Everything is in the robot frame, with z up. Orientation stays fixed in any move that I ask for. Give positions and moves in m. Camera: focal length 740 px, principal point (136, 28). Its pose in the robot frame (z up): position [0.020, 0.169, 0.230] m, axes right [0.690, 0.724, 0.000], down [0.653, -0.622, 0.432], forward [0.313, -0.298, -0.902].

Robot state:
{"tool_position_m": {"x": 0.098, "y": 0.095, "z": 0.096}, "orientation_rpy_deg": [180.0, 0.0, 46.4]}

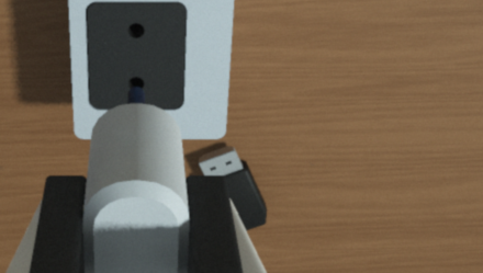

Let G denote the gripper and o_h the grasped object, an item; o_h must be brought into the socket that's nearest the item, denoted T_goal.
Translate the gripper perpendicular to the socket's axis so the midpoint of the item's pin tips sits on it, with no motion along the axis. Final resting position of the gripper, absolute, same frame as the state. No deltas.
{"x": 0.098, "y": 0.095, "z": 0.096}

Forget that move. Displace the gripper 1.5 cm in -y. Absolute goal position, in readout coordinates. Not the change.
{"x": 0.098, "y": 0.080, "z": 0.096}

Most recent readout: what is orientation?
[180.0, 0.0, 46.4]
